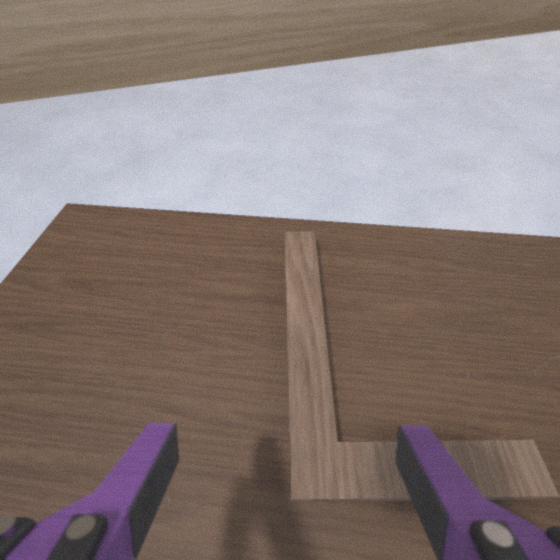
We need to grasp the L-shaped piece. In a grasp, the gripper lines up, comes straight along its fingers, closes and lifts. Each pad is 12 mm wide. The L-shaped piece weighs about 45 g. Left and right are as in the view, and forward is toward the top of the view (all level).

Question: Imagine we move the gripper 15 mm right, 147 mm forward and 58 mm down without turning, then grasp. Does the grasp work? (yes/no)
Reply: no
